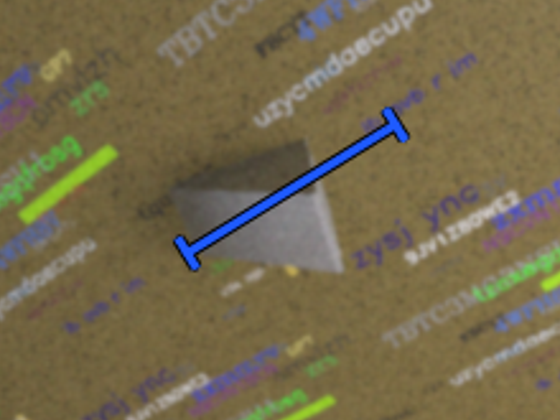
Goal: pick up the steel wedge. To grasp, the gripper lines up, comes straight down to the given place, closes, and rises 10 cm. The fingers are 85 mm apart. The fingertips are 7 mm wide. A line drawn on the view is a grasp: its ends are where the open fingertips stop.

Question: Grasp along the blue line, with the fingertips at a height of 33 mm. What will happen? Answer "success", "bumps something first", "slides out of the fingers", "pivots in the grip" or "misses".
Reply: pivots in the grip
